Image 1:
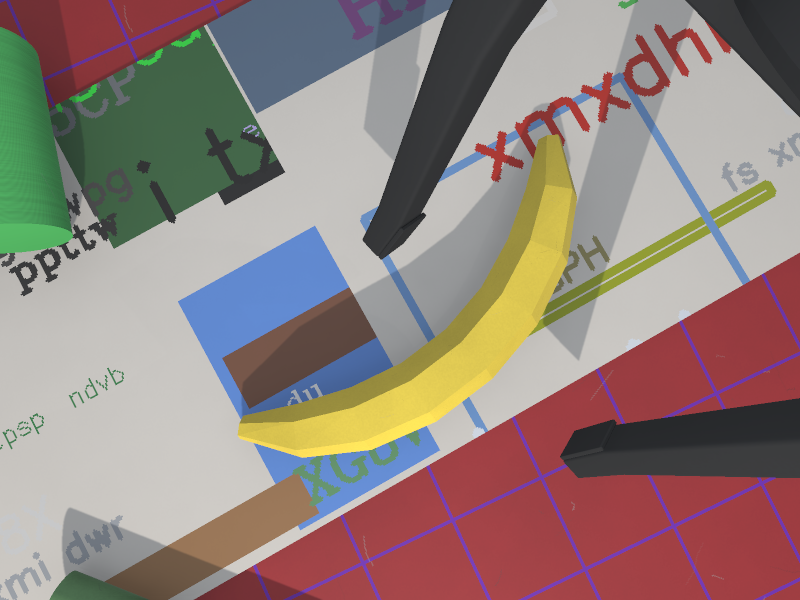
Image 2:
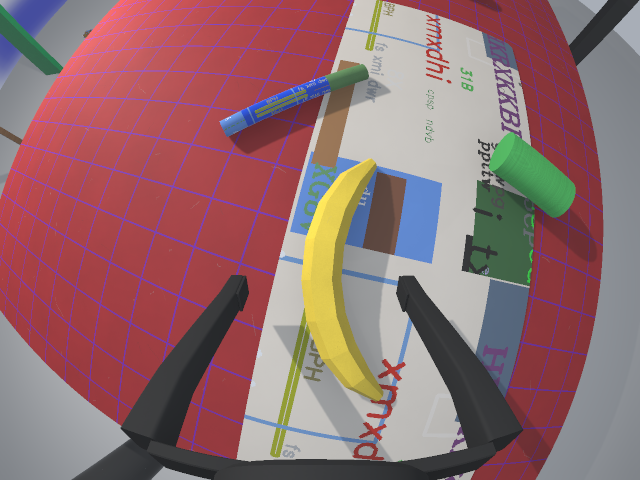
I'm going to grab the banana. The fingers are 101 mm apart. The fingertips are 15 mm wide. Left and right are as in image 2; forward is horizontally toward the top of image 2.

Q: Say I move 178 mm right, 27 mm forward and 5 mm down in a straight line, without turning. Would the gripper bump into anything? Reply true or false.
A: true
